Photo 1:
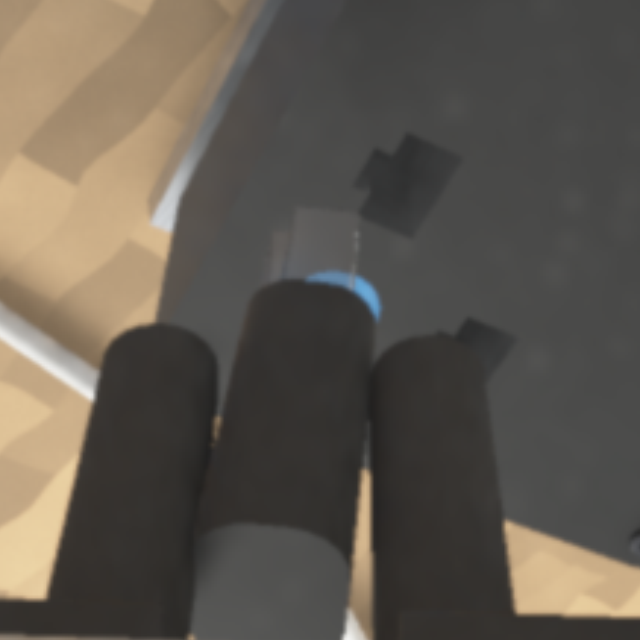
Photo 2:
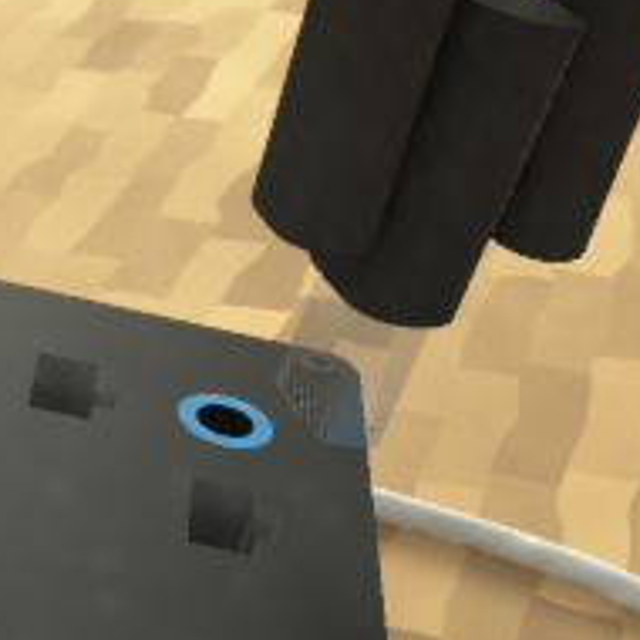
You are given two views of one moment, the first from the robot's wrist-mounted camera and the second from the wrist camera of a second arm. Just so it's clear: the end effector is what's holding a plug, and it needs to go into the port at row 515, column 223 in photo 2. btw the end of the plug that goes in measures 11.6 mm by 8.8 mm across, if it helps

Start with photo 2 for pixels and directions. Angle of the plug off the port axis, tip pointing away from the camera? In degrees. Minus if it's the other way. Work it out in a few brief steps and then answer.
Tip at (324, 416)
30 mm back along its center line: (436, 149)
If it were straight, that would be at (415, 148)
The difference has a component of 6.1 px further from the camera
At about 3.84 px/mm, that's 6.1 / 3.84 = 1.6 mm
Its tail end leans asin(1.6 / 30) = 3° that way, so its tip points nearer to the camera
So: -3
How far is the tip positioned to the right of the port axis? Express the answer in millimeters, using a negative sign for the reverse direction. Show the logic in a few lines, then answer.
Tip at (324, 416), port at (223, 515)
Gap along the axis ≈ 11.0 mm
Pushed straight in, it lands at (294, 503)
Its miss has a component of 63.7 px to the right
Scale that way ≈ 9.64 px/mm
Offset = 63.7 / 9.64 = 6.6 mm
So: 6.6
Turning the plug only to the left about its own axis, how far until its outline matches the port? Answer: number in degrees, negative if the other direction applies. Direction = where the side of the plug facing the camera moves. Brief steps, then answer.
Across its tip, its midline runs from (287, 413) to (360, 418)
Matched to the port, that would run from (283, 404) to (365, 428)
So it's rolled about 23° to the right
So: 23
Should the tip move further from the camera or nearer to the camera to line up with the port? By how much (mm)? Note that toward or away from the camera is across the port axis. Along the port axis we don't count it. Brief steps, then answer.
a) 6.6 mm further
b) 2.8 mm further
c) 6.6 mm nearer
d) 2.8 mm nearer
Photo 2: tip at (324, 416), port at (223, 515)
Photo 1: tip at (325, 253), port at (409, 187)
Let g be the gap along the axis, d the offset away from photo 2's camera, and s the offset to the right in photo 2
s ≈ 6.6 mm
In photo 2 it looks 12.8 mm out along the axis: 0.84 g + 0.54 d - 0.01 s = 12.8
In photo 1 it looks -9.3 mm across the axis (right is positive): -0.67 d - 0.74 s = -9.3
Solving: g = 11.1 mm, d = 6.6 mm
So: c
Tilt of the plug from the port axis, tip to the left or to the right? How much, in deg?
Left, 4°
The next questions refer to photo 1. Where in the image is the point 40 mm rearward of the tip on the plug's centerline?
(276, 544)
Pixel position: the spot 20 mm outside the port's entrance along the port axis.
(417, 295)
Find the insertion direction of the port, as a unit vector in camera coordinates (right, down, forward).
[-0.03, -0.54, 0.84]
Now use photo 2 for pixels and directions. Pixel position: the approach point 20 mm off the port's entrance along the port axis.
(275, 350)
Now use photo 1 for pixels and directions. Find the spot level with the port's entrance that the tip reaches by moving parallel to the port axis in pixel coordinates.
(326, 197)
